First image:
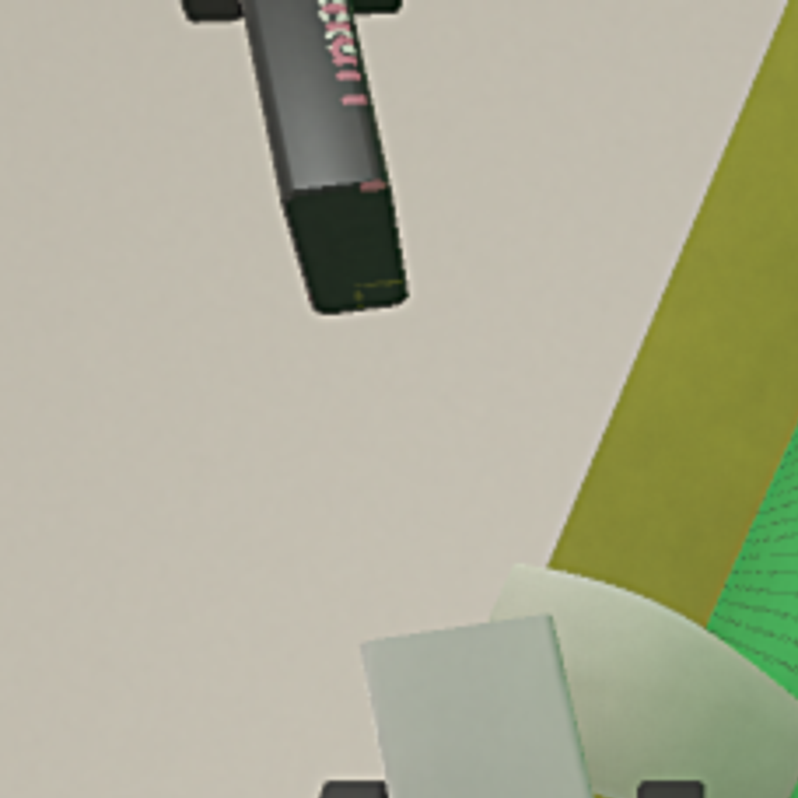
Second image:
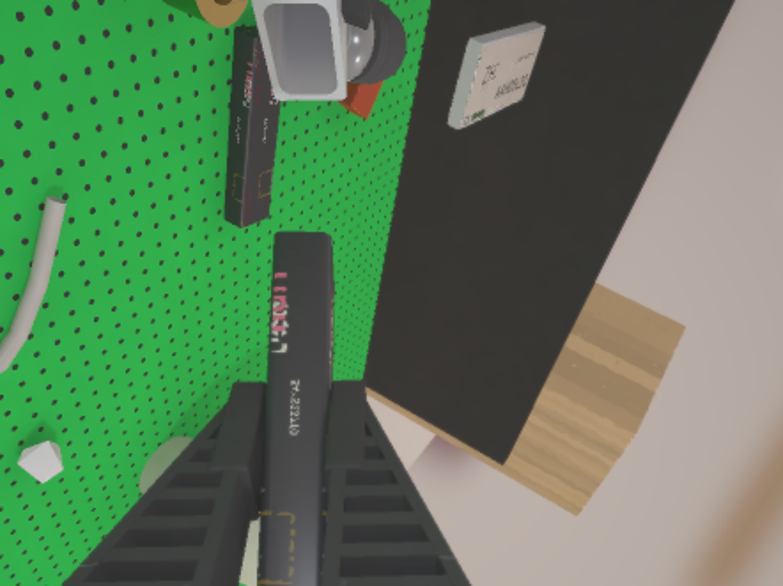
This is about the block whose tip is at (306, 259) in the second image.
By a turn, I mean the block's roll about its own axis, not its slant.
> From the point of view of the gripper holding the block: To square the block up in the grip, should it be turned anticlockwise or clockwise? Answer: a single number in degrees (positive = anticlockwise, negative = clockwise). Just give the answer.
+3
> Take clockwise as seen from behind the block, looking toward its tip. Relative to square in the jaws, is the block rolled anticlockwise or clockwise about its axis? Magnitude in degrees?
3° clockwise
